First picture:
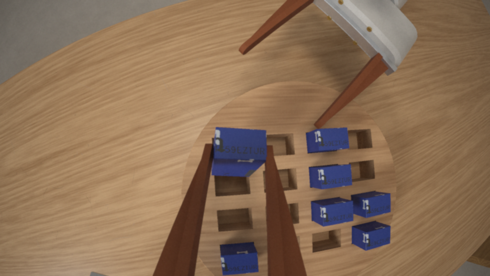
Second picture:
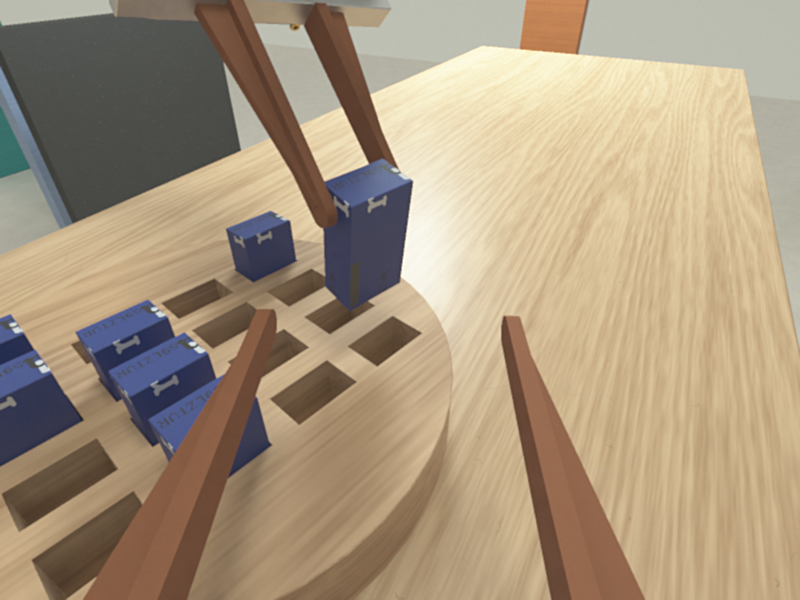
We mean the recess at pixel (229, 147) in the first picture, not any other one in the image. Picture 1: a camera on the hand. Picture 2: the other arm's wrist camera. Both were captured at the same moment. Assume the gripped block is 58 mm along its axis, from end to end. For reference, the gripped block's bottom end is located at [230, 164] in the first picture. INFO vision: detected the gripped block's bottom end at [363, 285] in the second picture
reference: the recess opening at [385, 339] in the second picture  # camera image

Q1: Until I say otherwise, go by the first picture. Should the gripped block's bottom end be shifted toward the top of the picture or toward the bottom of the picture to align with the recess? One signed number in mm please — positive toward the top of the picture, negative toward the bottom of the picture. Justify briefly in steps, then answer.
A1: Lower end at [230, 164], recess at [229, 147]
Gap along the axis ≈ 24.3 mm
Pushed straight in, it lands at [229, 164]
Its miss has a component of 16.9 px toward the bottom of the picture
Scale that way ≈ 1.11 px/mm
Offset = 16.9 / 1.11 = 15.2 mm
Answer: +15.2
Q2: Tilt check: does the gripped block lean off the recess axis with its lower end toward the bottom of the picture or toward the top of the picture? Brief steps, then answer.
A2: Lower end at [230, 164]
50 mm back along its center line: [239, 147]
If it were straight, that would be at [233, 163]
The difference has a component of 16.8 px toward the top of the picture
At about 1.67 px/mm, that's 16.8 / 1.67 = 10.1 mm
Its back end leans asin(10.1 / 50) = 12° that way, so its lower end points toward the bottom of the picture
Answer: Down
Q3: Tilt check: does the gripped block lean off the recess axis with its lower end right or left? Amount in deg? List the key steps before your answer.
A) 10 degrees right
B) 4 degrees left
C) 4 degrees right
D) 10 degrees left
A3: Lower end at [230, 164]
50 mm back along its center line: [239, 147]
If it were straight, that would be at [233, 163]
The difference has a component of 5.6 px right
At about 1.67 px/mm, that's 5.6 / 1.67 = 3.4 mm
Its back end leans asin(3.4 / 50) = 4° that way, so its lower end points left
Answer: B
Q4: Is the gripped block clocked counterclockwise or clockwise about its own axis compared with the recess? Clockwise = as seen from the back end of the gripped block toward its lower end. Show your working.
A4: Across its lower end, its midline runs from [211, 163] to [249, 165]
Matched to the recess, that would run from [211, 165] to [249, 163]
So it's rolled about 6° clockwise
Answer: Clockwise
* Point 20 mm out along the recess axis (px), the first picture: [230, 146]
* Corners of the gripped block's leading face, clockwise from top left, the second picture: [325, 287], [375, 261], [400, 283], [349, 311]
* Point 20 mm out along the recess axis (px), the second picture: [384, 306]
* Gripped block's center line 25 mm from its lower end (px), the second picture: [365, 245]
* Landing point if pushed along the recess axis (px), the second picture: [365, 324]
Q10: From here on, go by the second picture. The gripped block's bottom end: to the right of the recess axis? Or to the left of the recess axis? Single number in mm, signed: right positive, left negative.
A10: -9.6
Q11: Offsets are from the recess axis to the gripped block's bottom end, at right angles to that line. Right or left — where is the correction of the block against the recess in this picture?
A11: Right
